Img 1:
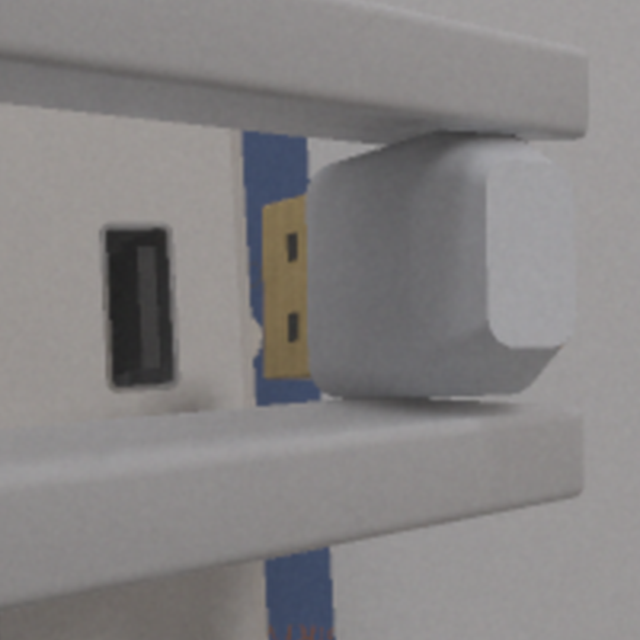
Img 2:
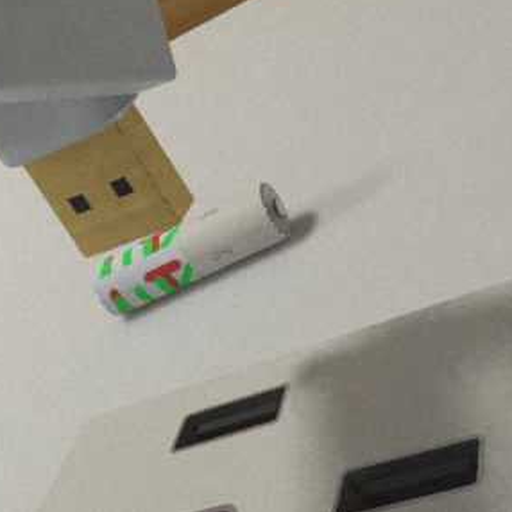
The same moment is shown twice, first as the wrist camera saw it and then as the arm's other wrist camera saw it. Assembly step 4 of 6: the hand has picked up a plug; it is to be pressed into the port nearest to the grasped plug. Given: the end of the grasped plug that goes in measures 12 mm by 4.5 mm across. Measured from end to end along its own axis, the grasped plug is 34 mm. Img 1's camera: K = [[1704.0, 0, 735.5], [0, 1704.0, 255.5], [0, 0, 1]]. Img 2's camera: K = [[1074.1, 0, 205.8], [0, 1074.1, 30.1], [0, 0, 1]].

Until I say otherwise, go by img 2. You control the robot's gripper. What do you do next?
Twist the plug 2.0° counterclockwise, as seen from its tail end. Shift the plug 3 mm left and 3 mm to the near side. Then push it straight in.
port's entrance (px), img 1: (140, 306)
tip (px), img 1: (293, 292)
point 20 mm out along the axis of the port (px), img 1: (227, 284)
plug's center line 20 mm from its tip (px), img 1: (418, 272)
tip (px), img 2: (140, 229)
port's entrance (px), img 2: (229, 418)
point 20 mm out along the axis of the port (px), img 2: (118, 260)
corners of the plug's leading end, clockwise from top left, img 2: (102, 234), (196, 199), (181, 225), (84, 260)
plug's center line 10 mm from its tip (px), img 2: (85, 147)
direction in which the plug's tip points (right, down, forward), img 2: [0.51, 0.83, 0.21]
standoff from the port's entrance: 20 mm
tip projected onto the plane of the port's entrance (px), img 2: (246, 384)
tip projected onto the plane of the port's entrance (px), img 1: (200, 313)
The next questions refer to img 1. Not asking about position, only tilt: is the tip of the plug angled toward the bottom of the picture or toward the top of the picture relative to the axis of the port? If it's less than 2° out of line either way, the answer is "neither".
neither
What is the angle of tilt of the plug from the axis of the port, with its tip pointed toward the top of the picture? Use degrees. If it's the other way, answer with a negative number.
1.3
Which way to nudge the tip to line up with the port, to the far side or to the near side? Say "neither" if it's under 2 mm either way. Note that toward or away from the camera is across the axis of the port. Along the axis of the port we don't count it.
near side
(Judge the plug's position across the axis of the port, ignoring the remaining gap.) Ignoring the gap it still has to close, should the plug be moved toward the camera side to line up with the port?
Yes
